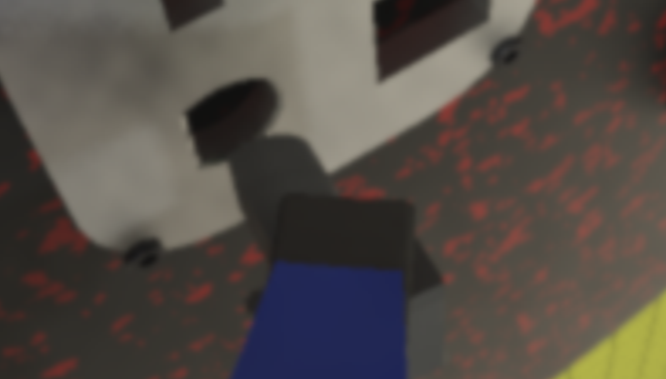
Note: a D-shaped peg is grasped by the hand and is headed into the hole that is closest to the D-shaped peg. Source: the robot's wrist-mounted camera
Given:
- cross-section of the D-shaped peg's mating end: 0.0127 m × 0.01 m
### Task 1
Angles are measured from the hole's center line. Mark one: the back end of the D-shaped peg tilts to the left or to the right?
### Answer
left
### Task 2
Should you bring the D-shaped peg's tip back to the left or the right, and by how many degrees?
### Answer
The left, 5°
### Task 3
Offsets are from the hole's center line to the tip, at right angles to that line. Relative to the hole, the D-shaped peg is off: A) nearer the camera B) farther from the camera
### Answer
B
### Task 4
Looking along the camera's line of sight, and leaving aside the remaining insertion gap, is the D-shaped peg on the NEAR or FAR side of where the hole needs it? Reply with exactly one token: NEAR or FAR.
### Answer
FAR
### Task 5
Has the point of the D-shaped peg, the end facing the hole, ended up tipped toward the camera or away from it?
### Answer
Away from it
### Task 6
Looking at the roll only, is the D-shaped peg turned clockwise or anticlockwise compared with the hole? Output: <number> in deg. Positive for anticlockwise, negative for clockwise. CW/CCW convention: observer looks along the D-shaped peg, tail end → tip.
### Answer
-3
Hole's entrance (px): (226, 124)
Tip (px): (260, 168)
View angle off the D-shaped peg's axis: 55°
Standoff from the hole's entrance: 5.9 mm
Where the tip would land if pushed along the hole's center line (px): (235, 132)
